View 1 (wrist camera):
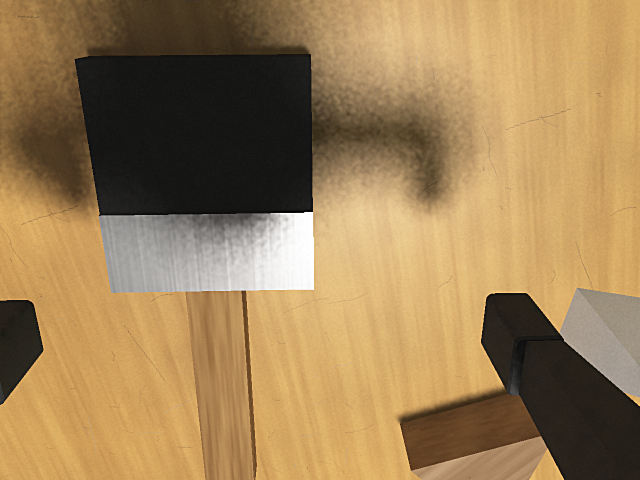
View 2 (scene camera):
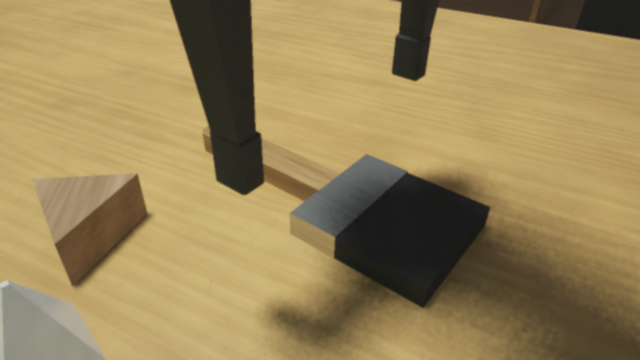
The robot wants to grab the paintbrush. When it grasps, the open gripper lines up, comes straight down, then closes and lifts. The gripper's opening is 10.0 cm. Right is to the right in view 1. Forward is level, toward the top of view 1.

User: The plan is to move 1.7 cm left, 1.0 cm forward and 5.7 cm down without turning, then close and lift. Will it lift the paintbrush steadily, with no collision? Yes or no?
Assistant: Yes

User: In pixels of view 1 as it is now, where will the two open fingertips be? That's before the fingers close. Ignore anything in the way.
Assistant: [56, 205] and [378, 201]
